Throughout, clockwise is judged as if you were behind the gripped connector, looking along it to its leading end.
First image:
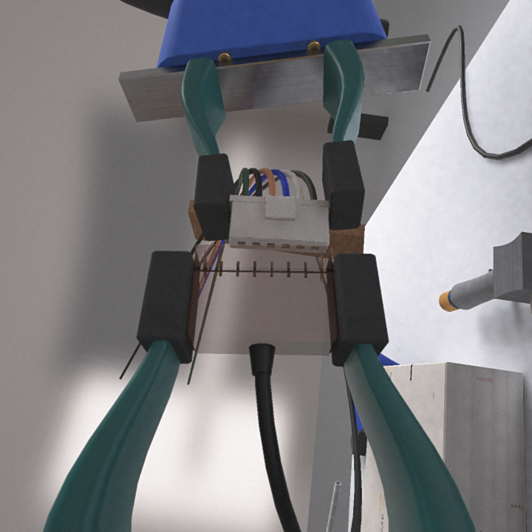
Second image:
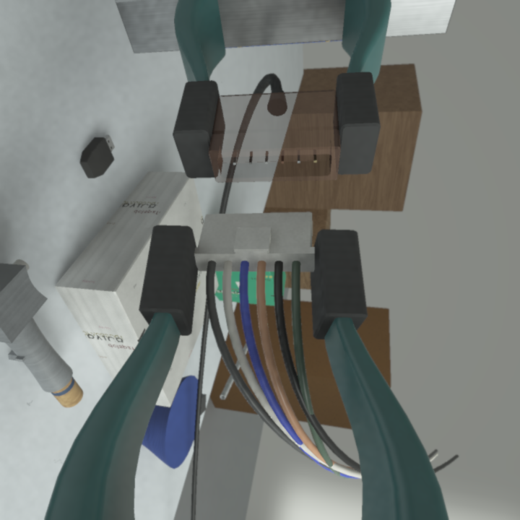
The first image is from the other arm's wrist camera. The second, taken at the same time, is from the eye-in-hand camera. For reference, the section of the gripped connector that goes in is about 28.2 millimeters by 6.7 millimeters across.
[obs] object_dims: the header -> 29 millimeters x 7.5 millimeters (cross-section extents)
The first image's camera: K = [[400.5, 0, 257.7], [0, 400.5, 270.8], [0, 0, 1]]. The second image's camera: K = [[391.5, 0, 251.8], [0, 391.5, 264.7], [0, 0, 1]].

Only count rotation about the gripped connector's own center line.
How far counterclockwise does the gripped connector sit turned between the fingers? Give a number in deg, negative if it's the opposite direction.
+8
